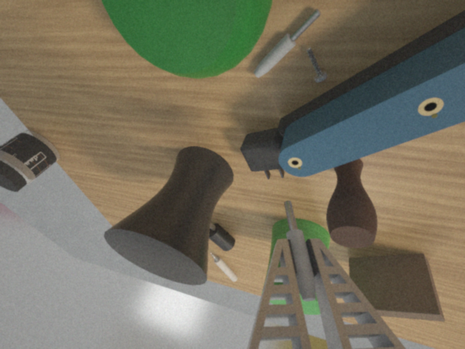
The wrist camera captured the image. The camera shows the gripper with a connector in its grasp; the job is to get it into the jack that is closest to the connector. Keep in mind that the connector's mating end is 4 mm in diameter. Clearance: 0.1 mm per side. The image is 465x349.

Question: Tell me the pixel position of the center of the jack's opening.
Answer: [295, 162]

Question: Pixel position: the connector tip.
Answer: [287, 201]

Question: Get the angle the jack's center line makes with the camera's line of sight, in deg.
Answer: 42.3 degrees

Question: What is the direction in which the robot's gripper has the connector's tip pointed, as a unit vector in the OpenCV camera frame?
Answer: [-0.03, -0.76, 0.65]

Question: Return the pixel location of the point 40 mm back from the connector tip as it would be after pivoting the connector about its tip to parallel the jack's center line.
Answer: [274, 276]

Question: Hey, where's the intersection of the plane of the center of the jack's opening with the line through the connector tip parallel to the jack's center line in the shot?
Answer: [294, 164]

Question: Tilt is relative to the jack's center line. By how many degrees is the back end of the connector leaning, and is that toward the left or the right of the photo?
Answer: 18.6°, toward the right.

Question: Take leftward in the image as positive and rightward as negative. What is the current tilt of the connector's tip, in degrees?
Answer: 18.6°

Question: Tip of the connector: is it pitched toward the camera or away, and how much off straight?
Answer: Toward, 3.5°

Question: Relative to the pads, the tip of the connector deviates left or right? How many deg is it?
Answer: 0.0 degrees

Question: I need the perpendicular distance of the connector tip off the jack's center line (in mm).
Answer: 1 mm
